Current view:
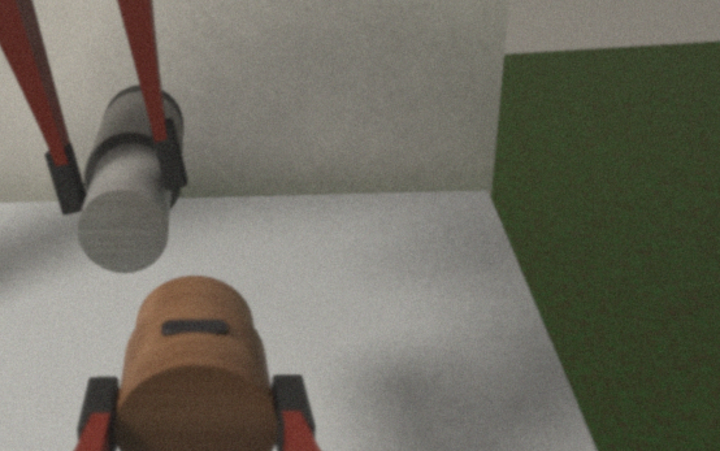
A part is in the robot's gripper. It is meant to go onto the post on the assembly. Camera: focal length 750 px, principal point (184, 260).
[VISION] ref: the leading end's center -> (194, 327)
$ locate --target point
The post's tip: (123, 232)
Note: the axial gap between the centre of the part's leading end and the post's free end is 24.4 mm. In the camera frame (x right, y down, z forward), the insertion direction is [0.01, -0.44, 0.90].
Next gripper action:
Move the part 21.5 mm left and 14.4 mm towards the camera. Then guide it straight on.
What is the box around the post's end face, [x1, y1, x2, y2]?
[77, 190, 168, 273]
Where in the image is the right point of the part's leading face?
(252, 331)
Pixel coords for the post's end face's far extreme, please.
(120, 273)
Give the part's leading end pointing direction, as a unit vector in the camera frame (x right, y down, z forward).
[0.01, -0.44, 0.90]
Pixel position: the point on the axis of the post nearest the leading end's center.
(115, 271)
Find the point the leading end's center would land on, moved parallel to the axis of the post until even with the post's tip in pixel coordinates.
(194, 283)
